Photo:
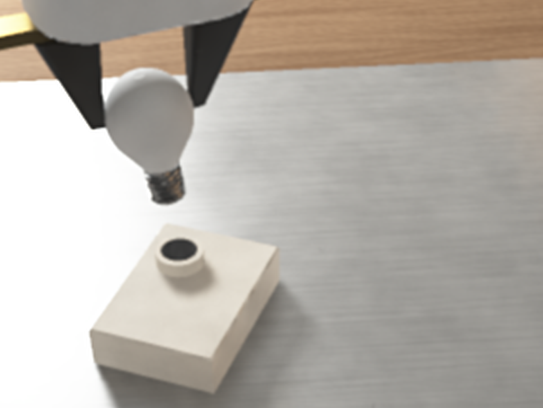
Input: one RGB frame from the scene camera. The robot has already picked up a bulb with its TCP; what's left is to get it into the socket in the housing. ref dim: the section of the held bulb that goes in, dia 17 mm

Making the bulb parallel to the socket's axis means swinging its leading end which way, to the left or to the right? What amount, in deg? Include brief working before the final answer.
Leading end at (168,195)
50 mm back along its center line: (142,92)
If it were straight, that would be at (158,91)
The difference has a component of 16.0 px to the left
At about 2.45 px/mm, that's 16.0 / 2.45 = 6.5 mm
Its back end leans asin(6.5 / 50) = 7° that way, so its leading end points to the right
=> 7° left

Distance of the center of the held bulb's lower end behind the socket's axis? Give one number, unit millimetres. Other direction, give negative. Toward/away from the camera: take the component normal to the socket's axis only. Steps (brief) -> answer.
Leading end at (168,195), socket at (179,249)
Gap along the axis ≈ 29.5 mm
Pushed straight in, it lands at (173,249)
Its miss has a component of 0.4 px away from the viewer
Scale that way ≈ 1.34 px/mm
Offset = 0.4 / 1.34 = 0.3 mm
=> +0.3
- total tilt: 8°
